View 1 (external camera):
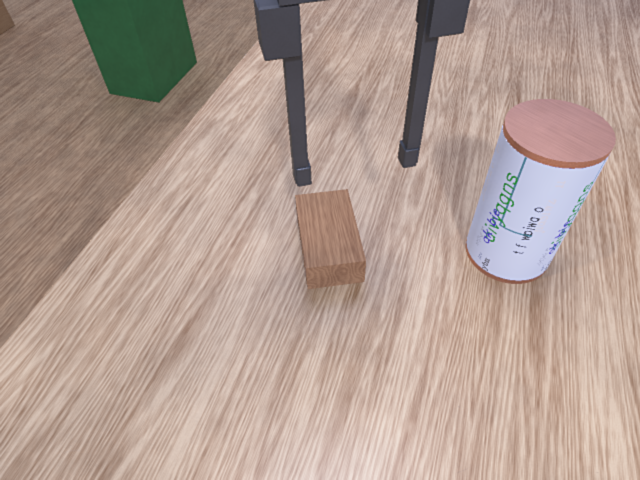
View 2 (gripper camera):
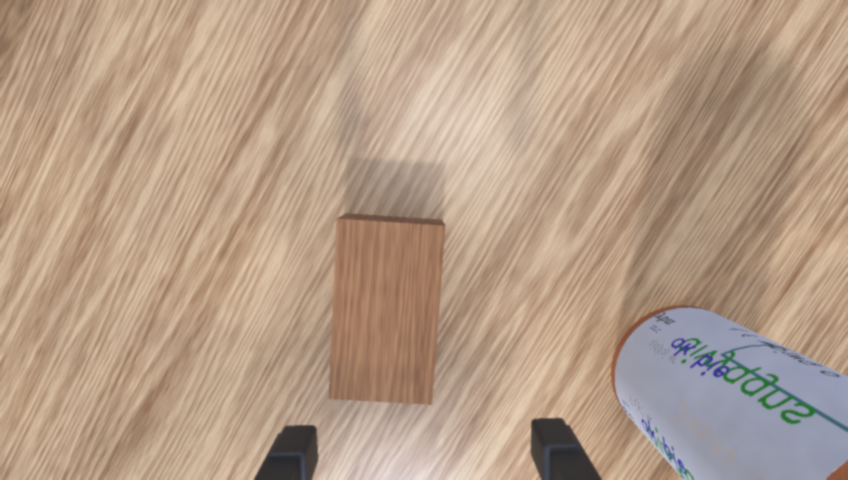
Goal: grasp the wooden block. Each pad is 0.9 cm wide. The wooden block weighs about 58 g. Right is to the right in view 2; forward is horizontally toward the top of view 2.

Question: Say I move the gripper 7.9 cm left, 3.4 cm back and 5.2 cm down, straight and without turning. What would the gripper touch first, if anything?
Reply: Nothing

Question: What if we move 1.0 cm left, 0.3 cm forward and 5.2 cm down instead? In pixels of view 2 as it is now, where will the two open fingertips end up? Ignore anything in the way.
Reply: (318, 364) and (474, 360)

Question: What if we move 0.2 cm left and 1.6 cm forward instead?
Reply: (311, 393) and (526, 387)
